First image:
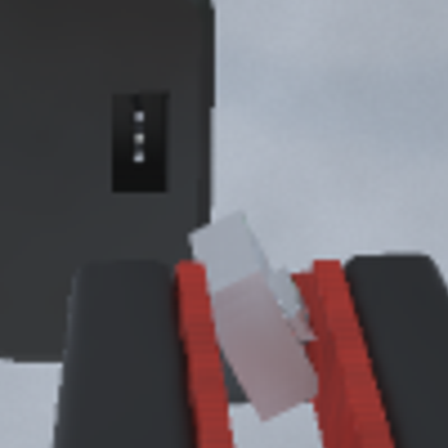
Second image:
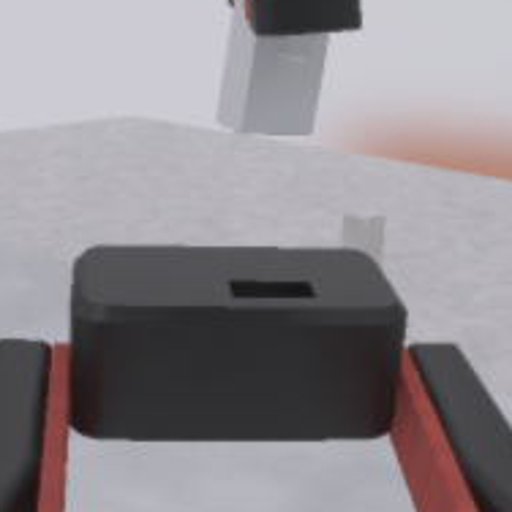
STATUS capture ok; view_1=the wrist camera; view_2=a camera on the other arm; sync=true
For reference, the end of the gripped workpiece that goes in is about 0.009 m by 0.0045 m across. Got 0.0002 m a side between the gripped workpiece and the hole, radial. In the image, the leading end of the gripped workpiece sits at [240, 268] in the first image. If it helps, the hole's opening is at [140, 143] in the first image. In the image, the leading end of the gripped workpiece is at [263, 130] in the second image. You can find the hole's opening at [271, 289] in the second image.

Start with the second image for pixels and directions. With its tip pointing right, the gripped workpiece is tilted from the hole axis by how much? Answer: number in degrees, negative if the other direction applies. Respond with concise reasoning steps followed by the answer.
Tip at [263, 130]
10 mm back along its center line: [280, 33]
If it were straight, that would be at [269, 32]
The difference has a component of 10.9 px right
At about 10.07 px/mm, that's 10.9 / 10.07 = 1.1 mm
Its back end leans asin(1.1 / 10) = 6° that way, so its tip points left
So: -6
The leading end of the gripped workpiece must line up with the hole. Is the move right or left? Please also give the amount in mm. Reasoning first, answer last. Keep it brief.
Tip at [263, 130], hole at [271, 289]
Gap along the axis ≈ 20.1 mm
Pushed straight in, it lands at [252, 312]
Its miss has a component of 17.7 px left
Scale that way ≈ 9.11 px/mm
Offset = 17.7 / 9.11 = 1.9 mm
So: 1.9 mm right
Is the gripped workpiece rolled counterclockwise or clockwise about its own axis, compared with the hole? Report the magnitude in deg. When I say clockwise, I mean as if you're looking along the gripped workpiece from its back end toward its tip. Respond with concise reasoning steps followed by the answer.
Across its tip, its midline runs from [227, 129] to [298, 131]
Matched to the hole, that would run from [220, 124] to [307, 136]
So it's rolled about 28° counterclockwise
So: 28 degrees counterclockwise
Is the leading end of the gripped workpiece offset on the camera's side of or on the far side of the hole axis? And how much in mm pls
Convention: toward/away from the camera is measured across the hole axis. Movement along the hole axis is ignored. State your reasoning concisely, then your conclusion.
The second image: tip at [263, 130], hole at [271, 289]
The first image: tip at [240, 268], hole at [140, 143]
Let g be the gap along the axis, d the offset away from the second image's camera, and s the offset to the right in the second image
s ≈ -1.9 mm
In the second image it looks 16.0 mm out along the axis: 0.93 g + 0.37 d = 16.0
In the first image it looks 6.3 mm across the axis (right is positive): -0.95 d + 0.31 s = 6.3
Solving: g = 20.1 mm, d = -7.3 mm
So: 7.3 mm to the camera's side
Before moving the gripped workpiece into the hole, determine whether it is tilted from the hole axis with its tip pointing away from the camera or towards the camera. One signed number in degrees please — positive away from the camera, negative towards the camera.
-3
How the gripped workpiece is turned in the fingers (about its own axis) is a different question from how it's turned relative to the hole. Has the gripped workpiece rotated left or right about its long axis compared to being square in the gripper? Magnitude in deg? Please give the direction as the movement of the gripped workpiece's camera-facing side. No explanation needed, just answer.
27 degrees right
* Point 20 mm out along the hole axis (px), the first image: [155, 234]
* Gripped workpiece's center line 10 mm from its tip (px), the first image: [251, 311]
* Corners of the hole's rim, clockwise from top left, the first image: [112, 93], [169, 92], [167, 191], [112, 192]
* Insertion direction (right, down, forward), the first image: [-0.01, -0.27, 0.96]
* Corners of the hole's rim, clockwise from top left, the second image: [227, 280], [309, 281], [316, 297], [232, 297]
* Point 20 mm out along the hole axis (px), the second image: [283, 116]
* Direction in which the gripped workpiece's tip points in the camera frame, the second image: [-0.14, 0.96, 0.25]
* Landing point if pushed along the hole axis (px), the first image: [216, 173]
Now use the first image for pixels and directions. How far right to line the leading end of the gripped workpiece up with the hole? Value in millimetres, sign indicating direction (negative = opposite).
-6.0
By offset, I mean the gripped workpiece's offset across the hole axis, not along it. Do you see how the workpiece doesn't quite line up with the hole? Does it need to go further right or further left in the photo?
It needs to go further left.
